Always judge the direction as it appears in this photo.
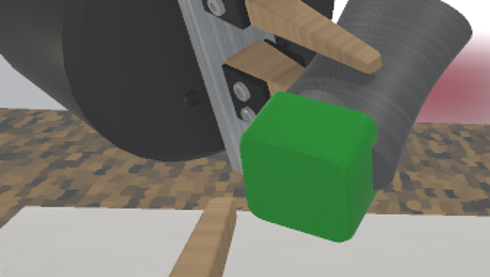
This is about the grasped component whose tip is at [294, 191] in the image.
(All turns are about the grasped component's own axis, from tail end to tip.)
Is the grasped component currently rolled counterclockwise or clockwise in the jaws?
clockwise
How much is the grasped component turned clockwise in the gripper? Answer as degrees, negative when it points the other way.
9
